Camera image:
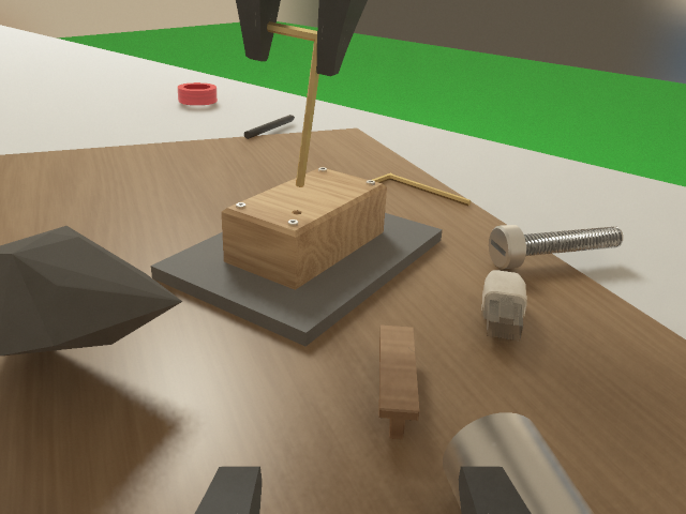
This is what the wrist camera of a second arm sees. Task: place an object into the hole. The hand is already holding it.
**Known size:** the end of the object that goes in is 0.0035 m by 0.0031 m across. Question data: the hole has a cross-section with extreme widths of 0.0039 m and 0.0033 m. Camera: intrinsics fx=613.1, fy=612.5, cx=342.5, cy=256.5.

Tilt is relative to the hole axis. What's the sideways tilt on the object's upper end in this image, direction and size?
Right, 6°
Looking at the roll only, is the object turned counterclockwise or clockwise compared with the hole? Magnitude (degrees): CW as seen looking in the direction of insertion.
Hard to tell from this view: somewhere between 16° clockwise and 38° counterclockwise. I'd look again from closer, or from another side.
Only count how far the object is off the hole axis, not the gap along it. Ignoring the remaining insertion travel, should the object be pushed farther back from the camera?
No.
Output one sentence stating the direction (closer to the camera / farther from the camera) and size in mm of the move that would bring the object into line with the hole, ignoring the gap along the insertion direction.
Move it 2 mm closer to the camera.
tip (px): [299, 186]
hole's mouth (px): [296, 212]
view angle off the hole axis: 67°
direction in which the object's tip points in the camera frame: [-0.15, 0.89, 0.42]
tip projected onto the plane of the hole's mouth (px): [299, 210]
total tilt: 7°
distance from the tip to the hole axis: 2 mm
